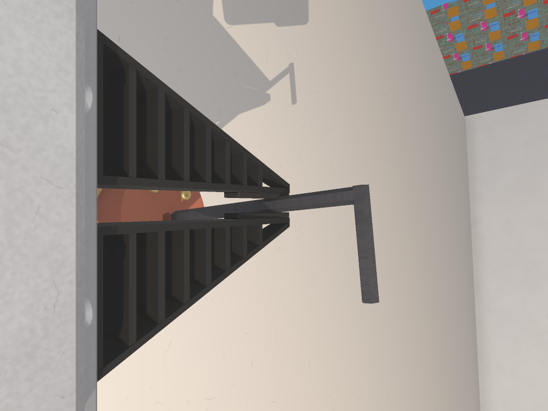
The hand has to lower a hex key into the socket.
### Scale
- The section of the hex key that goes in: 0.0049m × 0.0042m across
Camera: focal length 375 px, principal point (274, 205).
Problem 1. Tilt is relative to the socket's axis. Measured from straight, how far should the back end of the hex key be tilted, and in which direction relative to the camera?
3°, away from the camera
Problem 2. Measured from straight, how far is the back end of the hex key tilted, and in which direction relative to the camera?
3°, toward the camera
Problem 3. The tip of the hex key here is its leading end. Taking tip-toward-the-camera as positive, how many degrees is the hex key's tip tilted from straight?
-3 degrees
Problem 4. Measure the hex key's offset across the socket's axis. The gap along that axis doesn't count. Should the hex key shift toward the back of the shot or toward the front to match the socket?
Toward the front
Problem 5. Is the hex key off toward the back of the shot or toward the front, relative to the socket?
Toward the back
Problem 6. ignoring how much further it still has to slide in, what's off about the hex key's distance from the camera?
it's too far
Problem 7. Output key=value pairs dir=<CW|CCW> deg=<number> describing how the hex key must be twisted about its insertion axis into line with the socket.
dir=CW deg=9
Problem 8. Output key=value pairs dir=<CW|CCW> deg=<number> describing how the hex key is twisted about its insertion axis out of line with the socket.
dir=CCW deg=9
